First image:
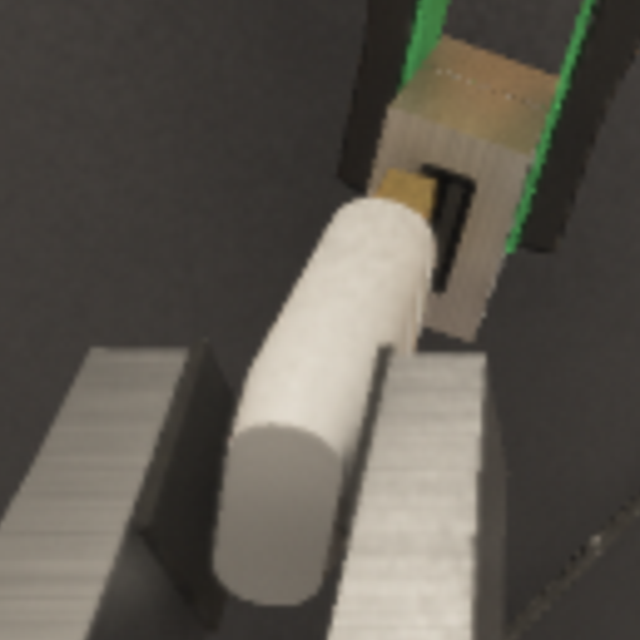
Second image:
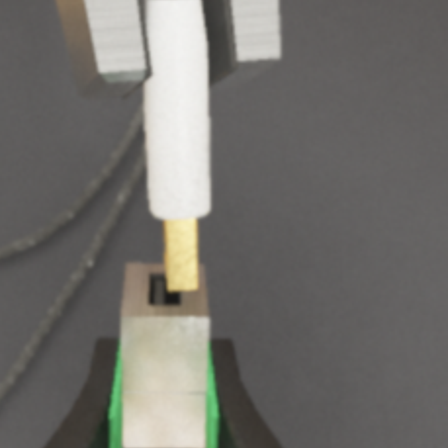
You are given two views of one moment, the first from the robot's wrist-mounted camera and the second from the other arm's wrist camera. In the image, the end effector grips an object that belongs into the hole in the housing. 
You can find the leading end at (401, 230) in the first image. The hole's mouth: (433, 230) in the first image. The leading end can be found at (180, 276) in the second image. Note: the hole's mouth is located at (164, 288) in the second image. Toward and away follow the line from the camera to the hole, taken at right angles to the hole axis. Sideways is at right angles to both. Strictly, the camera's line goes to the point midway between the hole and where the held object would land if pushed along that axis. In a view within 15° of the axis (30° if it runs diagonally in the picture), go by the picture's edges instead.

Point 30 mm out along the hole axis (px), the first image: (344, 398)
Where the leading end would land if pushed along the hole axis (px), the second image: (180, 289)
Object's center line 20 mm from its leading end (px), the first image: (350, 347)
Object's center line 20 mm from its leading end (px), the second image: (176, 148)
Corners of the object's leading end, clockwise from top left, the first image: (388, 165), (438, 180), (414, 290), (366, 278)
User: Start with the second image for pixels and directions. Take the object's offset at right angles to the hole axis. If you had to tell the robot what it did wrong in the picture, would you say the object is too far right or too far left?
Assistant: I'd say it's too far right.
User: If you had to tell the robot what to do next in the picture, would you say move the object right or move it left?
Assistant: I'd say move it left.
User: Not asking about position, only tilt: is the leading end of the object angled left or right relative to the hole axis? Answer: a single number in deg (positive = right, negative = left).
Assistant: 3
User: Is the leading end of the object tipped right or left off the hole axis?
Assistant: Right
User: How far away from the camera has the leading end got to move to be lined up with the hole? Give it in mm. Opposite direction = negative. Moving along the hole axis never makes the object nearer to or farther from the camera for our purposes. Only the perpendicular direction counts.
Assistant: 0.0
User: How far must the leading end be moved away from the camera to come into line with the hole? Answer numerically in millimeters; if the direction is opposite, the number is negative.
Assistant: 0.0
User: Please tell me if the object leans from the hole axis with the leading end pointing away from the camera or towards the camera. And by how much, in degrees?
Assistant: 3° towards
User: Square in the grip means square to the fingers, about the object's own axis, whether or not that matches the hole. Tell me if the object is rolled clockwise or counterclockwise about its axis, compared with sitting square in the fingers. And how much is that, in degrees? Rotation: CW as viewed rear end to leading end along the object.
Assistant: 16° clockwise
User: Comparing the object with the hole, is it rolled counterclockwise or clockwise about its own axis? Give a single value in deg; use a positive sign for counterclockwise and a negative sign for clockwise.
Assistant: 3
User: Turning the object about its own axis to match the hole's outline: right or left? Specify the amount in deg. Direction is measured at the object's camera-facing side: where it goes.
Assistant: 3° left
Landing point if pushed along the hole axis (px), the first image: (407, 221)
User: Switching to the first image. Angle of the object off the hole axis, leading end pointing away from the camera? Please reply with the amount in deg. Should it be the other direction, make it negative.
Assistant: -2
